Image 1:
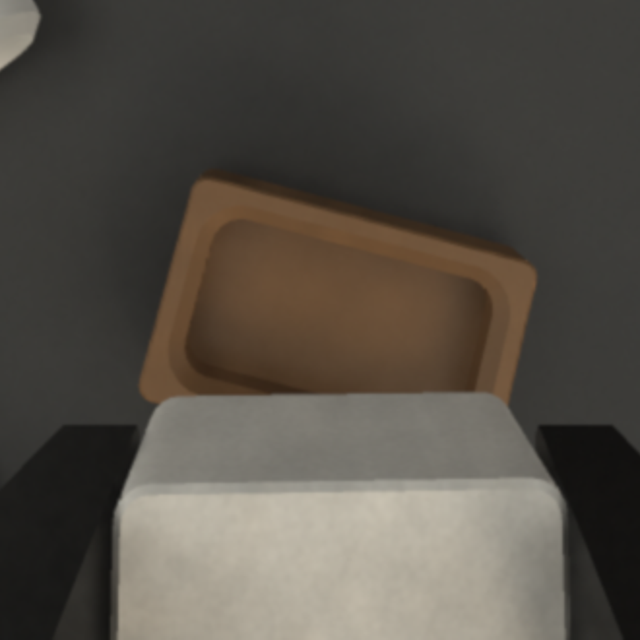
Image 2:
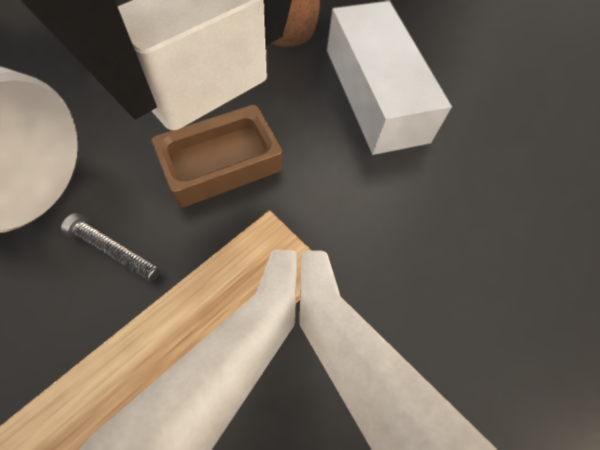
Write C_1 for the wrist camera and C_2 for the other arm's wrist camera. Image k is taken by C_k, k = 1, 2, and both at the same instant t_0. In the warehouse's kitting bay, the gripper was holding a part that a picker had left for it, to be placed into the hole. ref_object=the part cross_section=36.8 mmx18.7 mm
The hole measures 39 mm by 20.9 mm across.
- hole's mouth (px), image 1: (340, 330)
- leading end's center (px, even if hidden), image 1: (331, 489)
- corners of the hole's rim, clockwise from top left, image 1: (218, 214), (501, 289), (464, 449), (175, 373)
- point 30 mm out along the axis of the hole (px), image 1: (351, 391)
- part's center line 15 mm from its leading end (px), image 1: (337, 546)
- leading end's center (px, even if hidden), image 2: (206, 88)
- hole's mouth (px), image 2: (216, 144)
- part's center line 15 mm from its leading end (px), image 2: (196, 46)
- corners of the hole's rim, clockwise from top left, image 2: (163, 141), (250, 112), (270, 147), (178, 180)
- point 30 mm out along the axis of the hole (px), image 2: (203, 88)
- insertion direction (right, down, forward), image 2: [-0.05, 0.44, 0.90]
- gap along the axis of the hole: 37 mm
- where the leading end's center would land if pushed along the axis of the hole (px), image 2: (222, 159)
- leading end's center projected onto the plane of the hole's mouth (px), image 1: (322, 390)
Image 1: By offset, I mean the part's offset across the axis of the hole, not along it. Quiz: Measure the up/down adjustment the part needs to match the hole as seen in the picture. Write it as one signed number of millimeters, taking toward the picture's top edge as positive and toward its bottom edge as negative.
+8 mm
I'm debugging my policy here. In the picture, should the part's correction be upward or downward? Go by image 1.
Upward
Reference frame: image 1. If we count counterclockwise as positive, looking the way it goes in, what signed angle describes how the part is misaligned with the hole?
15°
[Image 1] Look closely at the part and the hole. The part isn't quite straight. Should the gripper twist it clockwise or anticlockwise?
clockwise
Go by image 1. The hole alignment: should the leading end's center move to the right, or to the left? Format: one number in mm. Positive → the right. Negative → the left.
2
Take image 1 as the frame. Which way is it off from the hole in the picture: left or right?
Left
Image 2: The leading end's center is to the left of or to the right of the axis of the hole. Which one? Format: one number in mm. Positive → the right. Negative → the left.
1
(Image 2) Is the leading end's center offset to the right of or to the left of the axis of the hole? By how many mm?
1 mm right
